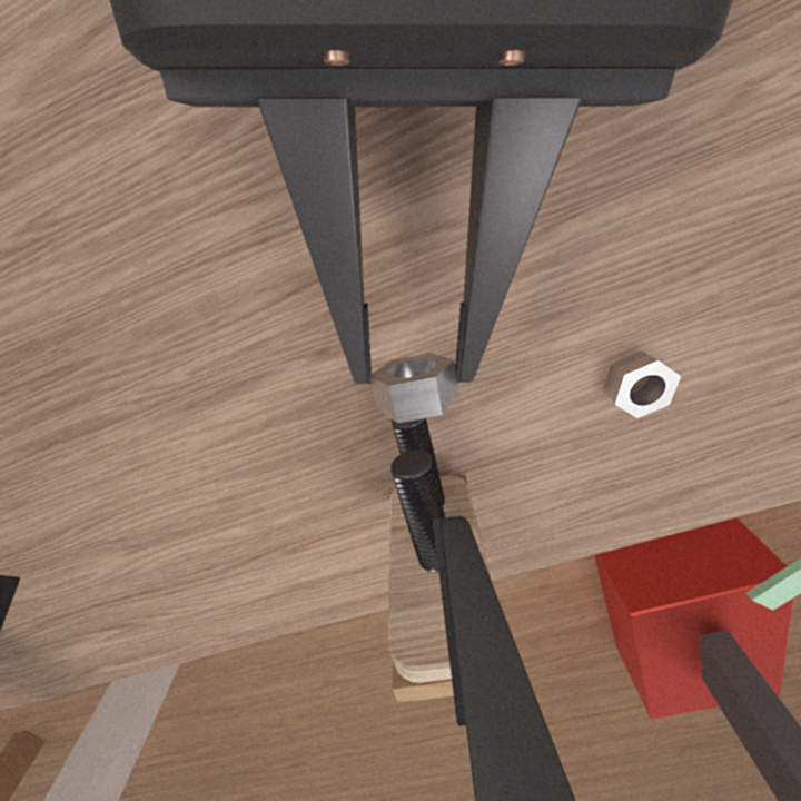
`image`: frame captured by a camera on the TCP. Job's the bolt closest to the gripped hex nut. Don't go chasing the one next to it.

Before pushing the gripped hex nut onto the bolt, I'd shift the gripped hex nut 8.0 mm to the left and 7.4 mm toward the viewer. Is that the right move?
No. Tilt the gripped hex nut's rear end 4° toward the viewer, pivoting on its leading end. Then make that move, and slide it straight on.
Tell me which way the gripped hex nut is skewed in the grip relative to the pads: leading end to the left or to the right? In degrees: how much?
Right, 11°
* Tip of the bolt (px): [410, 462]
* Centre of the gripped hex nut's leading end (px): [418, 403]
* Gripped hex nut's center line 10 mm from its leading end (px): [413, 377]
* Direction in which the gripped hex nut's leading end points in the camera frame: [0.20, 0.89, 0.40]
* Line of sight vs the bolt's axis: 53°
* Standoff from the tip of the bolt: 19.0 mm
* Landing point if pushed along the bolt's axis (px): [428, 445]
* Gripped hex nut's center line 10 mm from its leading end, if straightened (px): [412, 378]
